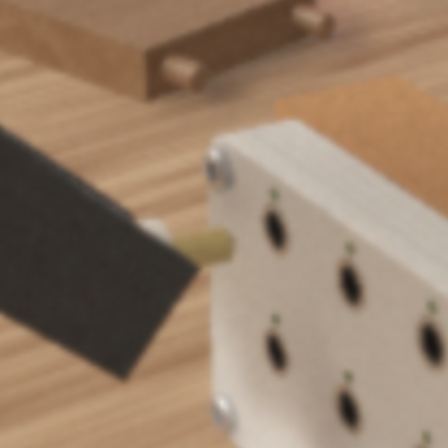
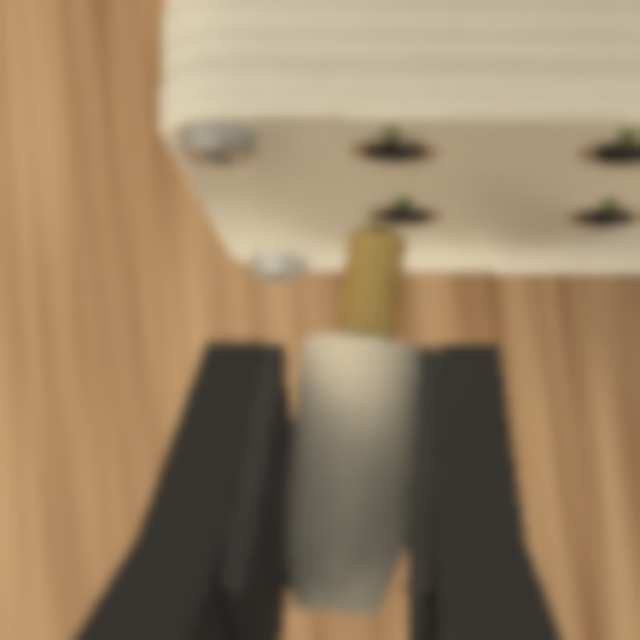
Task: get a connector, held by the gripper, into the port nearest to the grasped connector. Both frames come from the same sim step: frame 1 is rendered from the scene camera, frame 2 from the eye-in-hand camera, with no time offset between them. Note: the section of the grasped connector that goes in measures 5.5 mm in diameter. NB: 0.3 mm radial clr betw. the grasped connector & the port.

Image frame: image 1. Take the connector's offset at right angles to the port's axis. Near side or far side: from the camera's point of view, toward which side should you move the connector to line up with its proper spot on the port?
Near side
